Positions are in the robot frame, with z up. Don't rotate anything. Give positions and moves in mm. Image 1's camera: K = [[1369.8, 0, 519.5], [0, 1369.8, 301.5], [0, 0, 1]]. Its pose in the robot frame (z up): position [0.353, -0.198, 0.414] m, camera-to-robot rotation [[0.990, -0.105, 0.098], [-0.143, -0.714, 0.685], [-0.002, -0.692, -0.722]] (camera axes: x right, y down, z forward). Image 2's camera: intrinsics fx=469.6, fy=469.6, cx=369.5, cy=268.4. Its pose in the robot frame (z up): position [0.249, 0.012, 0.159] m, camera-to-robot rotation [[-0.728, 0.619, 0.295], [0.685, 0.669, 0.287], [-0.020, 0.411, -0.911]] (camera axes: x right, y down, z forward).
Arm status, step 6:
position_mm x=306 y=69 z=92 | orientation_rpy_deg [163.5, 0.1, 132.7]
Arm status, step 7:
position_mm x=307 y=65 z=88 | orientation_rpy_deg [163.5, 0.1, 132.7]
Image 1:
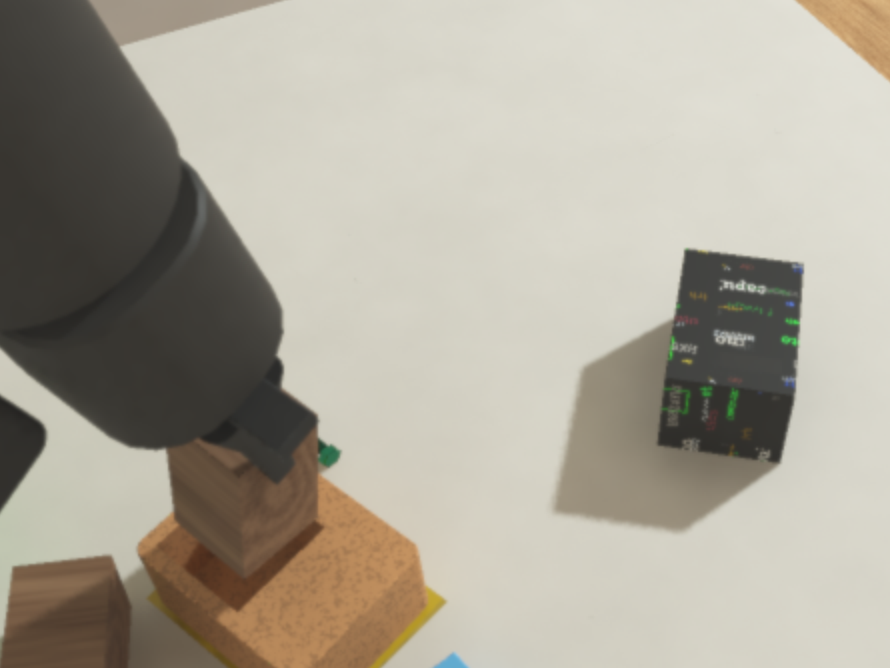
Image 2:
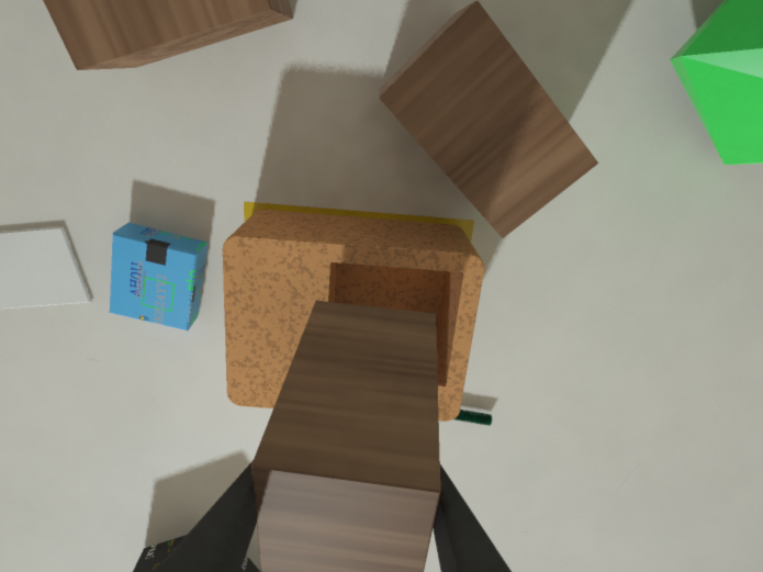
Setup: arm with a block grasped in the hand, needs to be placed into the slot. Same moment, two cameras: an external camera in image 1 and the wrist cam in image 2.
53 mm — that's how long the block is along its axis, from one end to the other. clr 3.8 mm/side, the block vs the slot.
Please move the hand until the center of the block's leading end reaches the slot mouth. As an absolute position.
x=303 y=69 z=73
